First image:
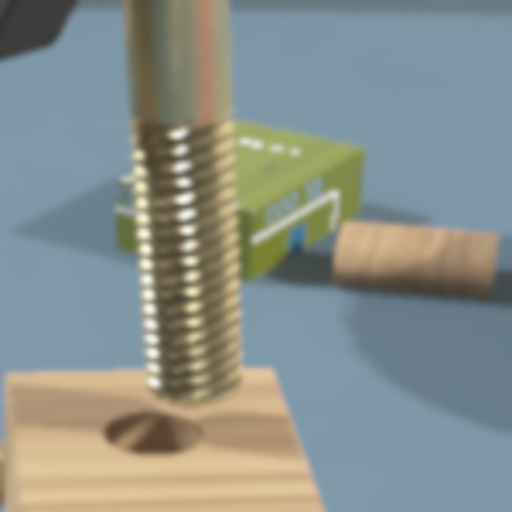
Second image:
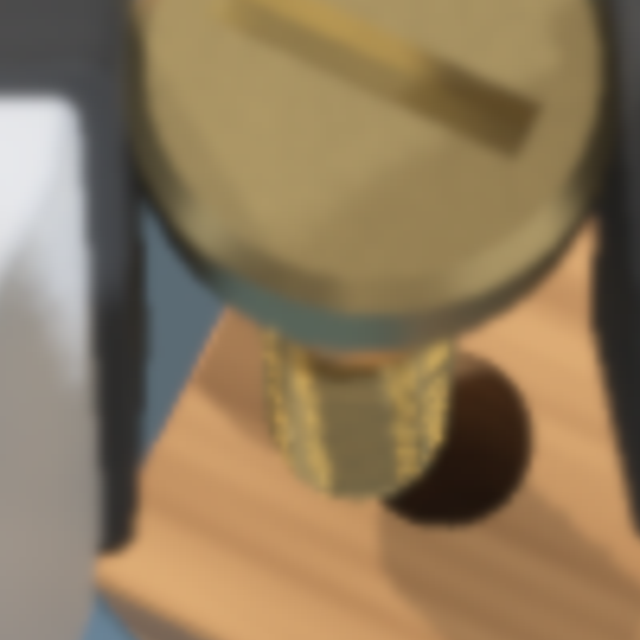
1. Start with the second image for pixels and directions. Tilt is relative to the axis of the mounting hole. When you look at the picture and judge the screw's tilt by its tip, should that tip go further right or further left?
The tip should go further right.
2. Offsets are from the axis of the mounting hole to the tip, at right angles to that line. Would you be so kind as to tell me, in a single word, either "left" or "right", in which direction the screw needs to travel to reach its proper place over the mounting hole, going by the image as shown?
right
